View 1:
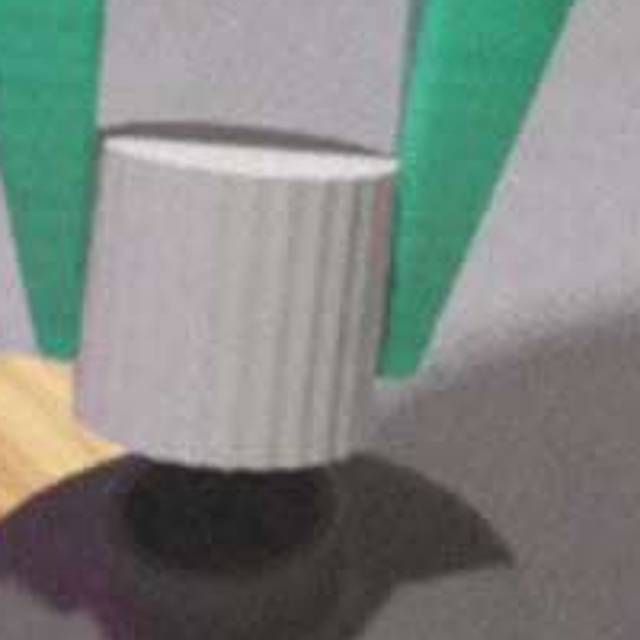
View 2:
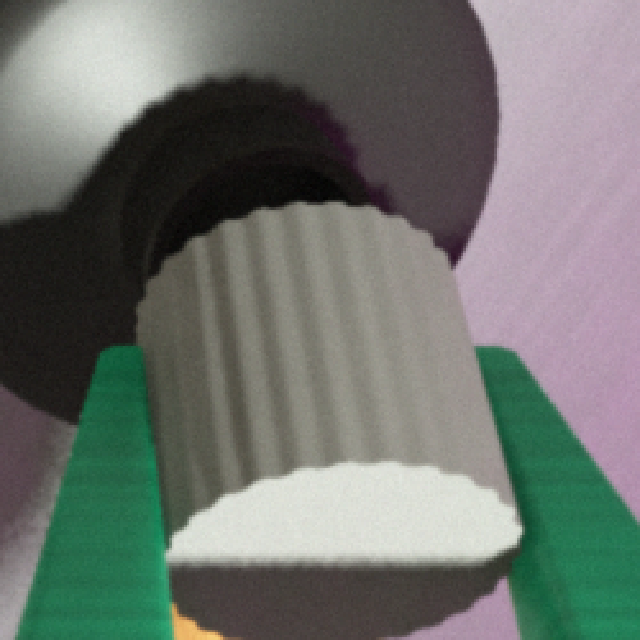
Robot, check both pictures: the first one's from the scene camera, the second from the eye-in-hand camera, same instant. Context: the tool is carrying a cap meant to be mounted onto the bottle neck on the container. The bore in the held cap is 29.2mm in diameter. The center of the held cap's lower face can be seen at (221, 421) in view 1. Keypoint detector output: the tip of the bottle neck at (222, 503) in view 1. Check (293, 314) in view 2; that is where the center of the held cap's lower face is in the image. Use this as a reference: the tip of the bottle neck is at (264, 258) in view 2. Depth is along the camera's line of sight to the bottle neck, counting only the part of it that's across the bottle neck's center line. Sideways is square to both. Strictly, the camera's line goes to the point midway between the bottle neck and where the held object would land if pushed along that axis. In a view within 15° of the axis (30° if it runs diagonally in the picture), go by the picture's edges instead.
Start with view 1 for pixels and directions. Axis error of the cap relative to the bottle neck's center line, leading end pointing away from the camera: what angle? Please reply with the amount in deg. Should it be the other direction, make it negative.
-20
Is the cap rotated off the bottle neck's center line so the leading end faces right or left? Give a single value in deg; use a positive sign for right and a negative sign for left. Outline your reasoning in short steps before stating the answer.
Leading end at (221, 421)
30 mm back along its center line: (247, 154)
If it were straight, that would be at (206, 186)
The difference has a component of 44.0 px right
At about 9.55 px/mm, that's 44.0 / 9.55 = 4.6 mm
Its rear end leans asin(4.6 / 30) = 9° that way, so its leading end points left
Answer: -9
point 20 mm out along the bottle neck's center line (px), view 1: (212, 358)
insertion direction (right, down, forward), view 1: [0.00, 0.84, 0.54]
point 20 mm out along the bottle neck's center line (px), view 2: (331, 351)
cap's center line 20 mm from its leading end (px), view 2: (320, 470)
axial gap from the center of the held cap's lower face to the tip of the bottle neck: 10.9 mm
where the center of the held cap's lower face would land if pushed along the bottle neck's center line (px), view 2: (258, 265)
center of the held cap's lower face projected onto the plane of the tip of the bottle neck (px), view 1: (226, 498)
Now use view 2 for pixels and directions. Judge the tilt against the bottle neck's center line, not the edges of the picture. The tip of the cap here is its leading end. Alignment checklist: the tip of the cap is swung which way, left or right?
right
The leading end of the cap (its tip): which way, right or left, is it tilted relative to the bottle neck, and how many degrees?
Right, 19°
